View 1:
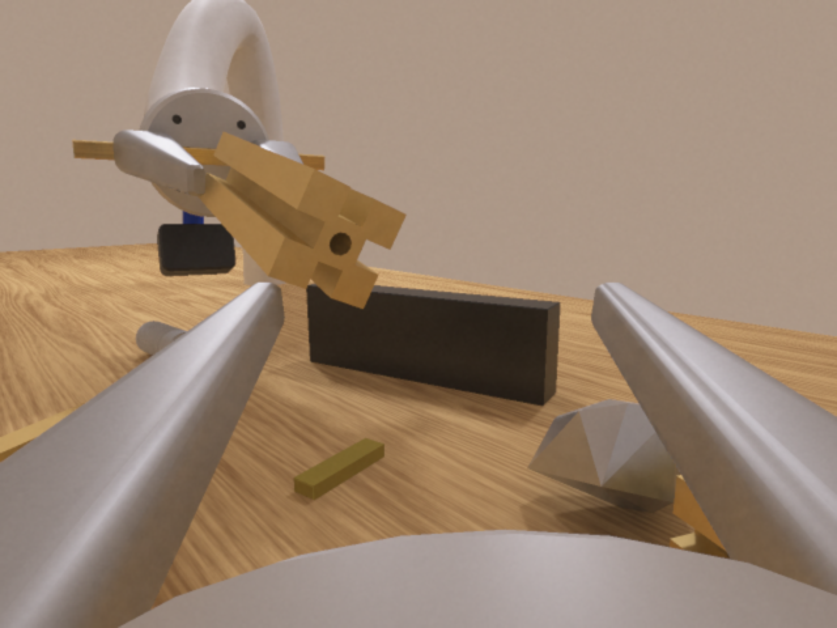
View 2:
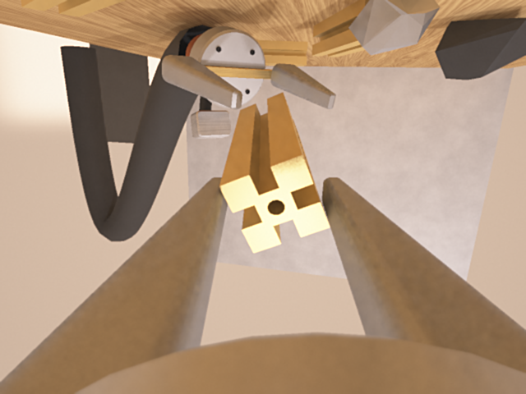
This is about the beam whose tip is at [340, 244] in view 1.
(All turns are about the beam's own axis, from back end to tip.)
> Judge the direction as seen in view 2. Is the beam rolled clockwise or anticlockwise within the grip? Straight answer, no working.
anticlockwise
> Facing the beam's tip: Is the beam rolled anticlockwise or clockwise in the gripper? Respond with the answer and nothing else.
clockwise
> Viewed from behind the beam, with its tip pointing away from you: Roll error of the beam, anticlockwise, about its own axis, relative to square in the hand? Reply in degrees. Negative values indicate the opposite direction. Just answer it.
+22
